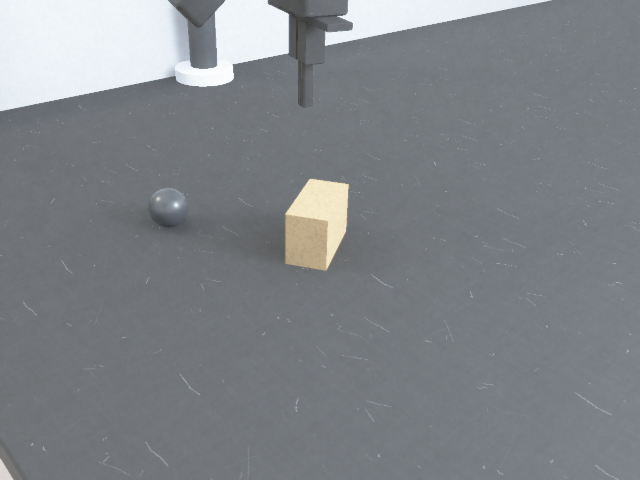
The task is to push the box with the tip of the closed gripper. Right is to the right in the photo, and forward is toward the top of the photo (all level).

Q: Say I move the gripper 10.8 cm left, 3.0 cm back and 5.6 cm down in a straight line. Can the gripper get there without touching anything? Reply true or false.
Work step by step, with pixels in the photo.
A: Path of the gripper's tip: (305, 104) to (180, 174)
Height above the table: 11.5 cm to 6.0 cm
Nothing is in the way.
Answer: true
